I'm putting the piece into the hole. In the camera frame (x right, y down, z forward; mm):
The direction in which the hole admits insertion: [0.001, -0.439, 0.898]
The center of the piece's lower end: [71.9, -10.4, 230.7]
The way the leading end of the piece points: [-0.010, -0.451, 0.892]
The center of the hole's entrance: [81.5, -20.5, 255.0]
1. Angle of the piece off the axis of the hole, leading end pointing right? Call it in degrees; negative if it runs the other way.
-1
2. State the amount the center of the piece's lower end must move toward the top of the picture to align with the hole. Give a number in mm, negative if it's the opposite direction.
-1.6
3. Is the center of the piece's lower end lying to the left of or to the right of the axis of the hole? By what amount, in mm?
left, 9.5 mm
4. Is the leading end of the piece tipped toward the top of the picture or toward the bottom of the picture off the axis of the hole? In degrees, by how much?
up, 1 deg
